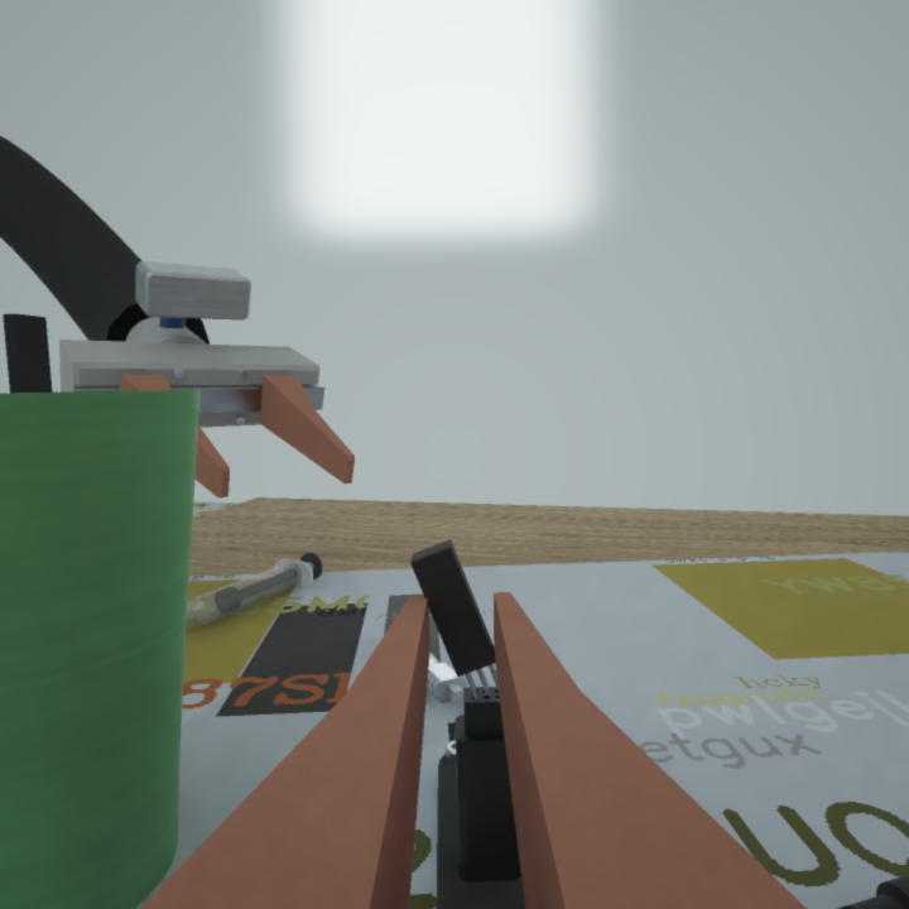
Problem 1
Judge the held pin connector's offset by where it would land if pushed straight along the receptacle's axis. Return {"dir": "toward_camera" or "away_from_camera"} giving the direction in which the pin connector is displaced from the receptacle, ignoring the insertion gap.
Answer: {"dir": "toward_camera"}
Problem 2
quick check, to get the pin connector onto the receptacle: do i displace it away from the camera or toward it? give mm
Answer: away from the camera, 1.5 mm
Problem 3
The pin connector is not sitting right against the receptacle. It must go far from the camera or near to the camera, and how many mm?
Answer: Far from the camera, by 1.5 mm.
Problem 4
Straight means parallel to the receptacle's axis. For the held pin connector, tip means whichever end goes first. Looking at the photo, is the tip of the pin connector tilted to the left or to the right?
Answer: To the right.
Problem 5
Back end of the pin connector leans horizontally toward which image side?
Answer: Left
